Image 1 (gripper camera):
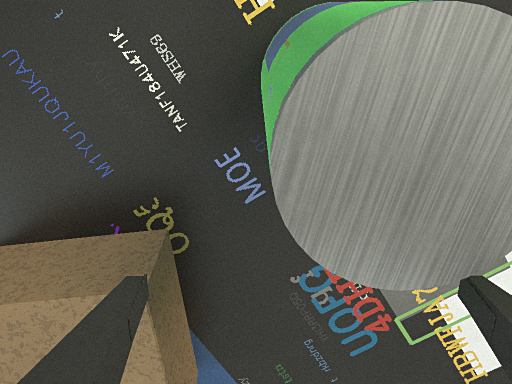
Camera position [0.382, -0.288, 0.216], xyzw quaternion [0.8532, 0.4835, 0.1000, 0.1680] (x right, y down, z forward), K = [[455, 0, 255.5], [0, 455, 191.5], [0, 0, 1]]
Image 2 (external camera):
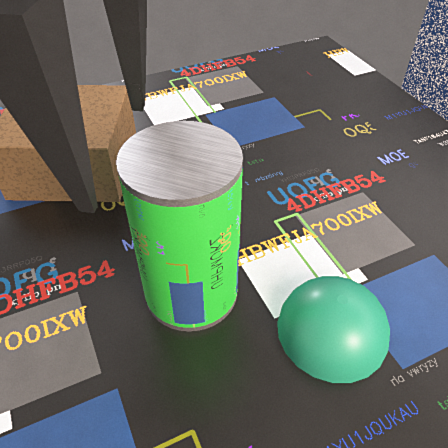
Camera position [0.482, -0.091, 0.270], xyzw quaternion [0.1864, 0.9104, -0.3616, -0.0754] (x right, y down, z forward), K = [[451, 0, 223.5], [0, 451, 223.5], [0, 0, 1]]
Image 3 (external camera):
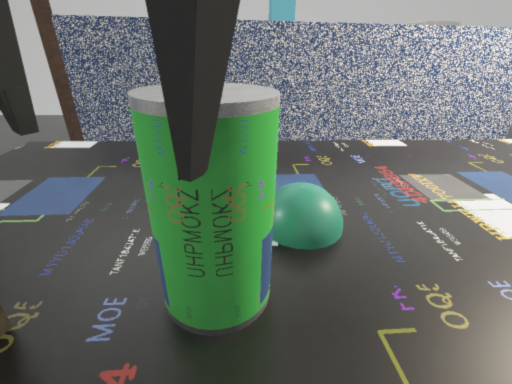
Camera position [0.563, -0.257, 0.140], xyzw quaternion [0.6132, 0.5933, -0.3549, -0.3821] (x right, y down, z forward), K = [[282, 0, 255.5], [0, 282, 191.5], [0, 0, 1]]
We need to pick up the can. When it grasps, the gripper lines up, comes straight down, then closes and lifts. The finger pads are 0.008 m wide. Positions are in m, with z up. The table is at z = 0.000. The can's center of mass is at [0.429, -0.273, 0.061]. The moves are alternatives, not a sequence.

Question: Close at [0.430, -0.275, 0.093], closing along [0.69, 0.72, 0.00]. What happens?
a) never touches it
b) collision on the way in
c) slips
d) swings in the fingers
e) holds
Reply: e

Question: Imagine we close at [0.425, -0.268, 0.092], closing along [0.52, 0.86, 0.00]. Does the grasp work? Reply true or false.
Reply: true
